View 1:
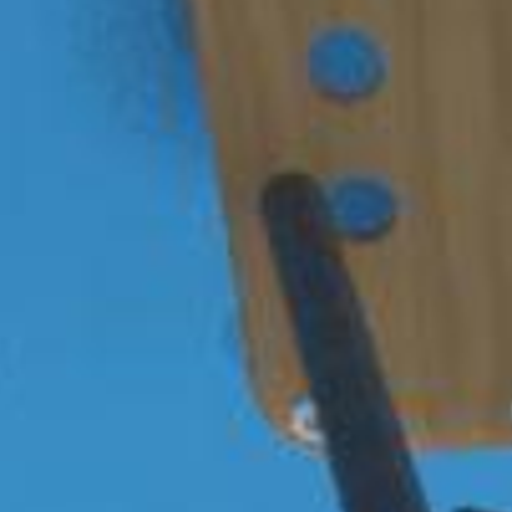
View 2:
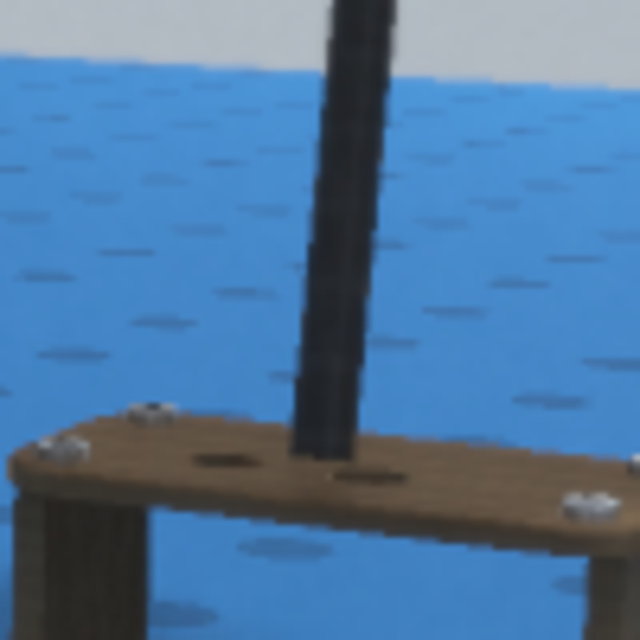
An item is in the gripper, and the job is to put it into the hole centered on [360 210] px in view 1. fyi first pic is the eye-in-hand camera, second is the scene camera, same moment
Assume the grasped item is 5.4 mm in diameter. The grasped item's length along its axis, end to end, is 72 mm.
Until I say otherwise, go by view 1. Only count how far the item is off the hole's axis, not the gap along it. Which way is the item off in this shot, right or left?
It's off to the left.

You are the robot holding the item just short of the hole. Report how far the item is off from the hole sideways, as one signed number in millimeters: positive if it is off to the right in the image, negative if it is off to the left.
-5.7 mm

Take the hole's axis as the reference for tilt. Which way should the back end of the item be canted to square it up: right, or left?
It should be canted left.

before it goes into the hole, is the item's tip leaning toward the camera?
no

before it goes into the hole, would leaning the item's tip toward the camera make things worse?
no

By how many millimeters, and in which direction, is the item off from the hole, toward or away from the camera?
1.3 mm toward the camera

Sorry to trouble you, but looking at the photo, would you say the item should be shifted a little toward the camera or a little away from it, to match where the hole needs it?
away

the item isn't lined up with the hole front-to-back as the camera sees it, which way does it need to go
back, away from the camera
